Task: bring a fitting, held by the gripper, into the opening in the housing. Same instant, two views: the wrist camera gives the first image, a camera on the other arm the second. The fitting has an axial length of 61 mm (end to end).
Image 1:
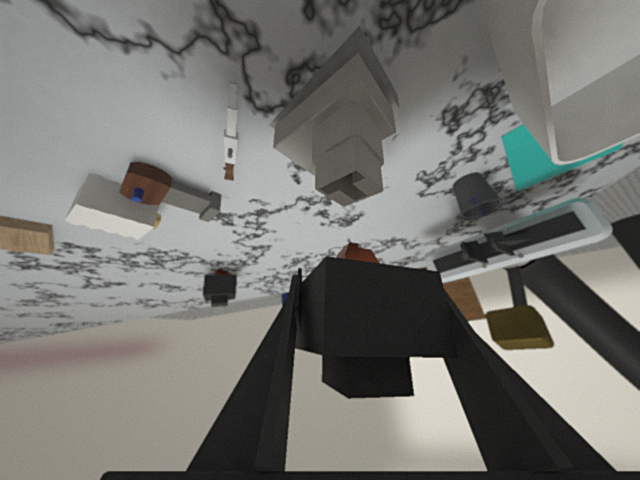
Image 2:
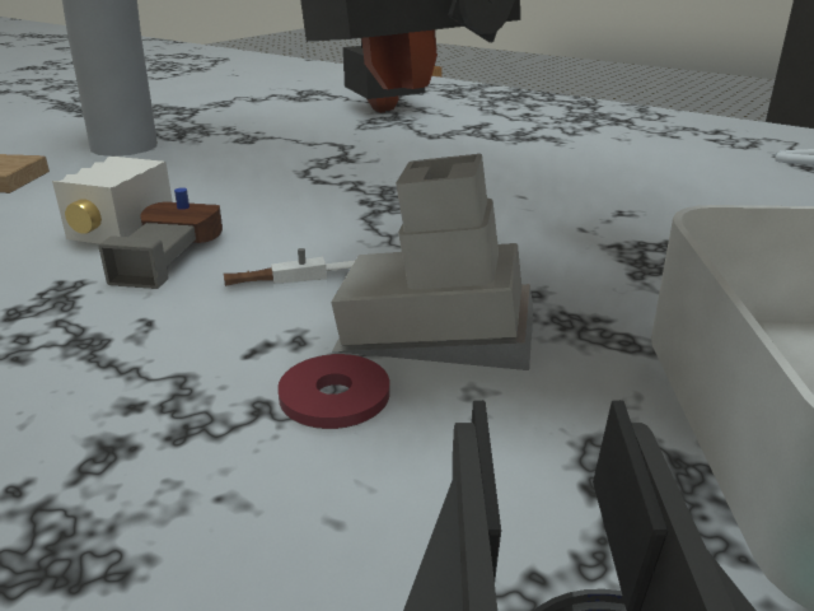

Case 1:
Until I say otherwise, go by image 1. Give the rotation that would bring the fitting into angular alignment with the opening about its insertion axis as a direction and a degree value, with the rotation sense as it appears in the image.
clockwise 33 deg
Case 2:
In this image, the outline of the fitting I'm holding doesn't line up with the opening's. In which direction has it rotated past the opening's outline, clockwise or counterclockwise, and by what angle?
Counterclockwise, 33°.
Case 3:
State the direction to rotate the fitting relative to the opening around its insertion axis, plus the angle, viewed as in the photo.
clockwise, 33°
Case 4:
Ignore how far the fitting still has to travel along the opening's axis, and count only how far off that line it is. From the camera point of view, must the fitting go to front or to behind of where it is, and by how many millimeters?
To front, 9.8 mm
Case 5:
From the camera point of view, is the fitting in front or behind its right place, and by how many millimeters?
Behind, 9.8 mm
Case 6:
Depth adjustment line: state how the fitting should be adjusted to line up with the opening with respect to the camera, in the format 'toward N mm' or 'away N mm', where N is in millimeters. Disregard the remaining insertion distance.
toward 9.8 mm
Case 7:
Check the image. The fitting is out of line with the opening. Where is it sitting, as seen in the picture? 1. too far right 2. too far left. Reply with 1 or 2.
1
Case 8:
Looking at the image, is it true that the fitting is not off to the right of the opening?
No
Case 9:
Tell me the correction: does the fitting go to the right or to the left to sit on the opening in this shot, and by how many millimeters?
To the left, 1.9 millimeters
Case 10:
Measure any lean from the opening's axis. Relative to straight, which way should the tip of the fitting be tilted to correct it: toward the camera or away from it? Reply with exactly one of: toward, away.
toward
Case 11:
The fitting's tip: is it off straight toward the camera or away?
Away, by 6°.
